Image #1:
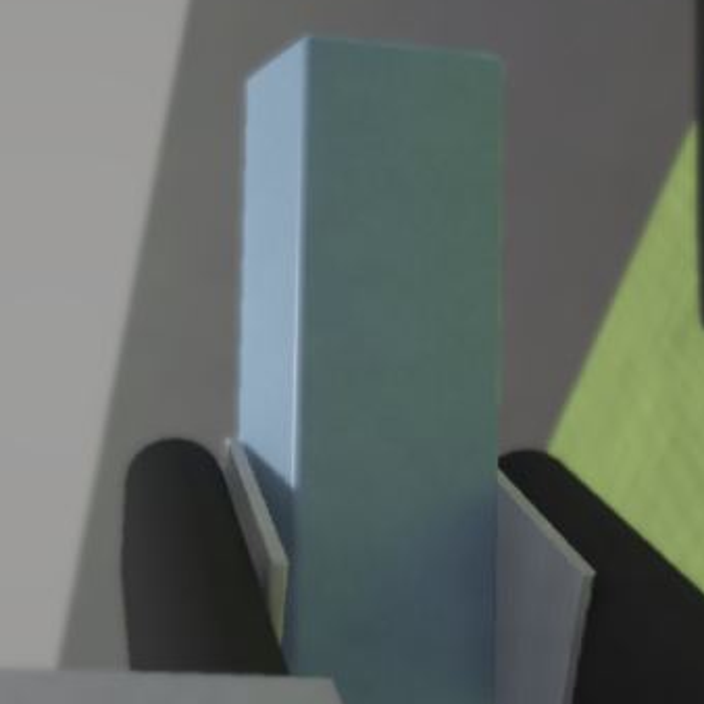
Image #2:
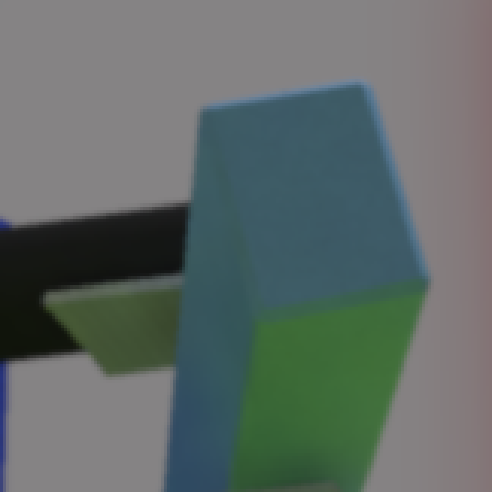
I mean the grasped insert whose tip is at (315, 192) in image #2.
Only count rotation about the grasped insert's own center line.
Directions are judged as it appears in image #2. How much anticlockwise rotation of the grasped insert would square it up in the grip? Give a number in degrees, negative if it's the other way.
-13
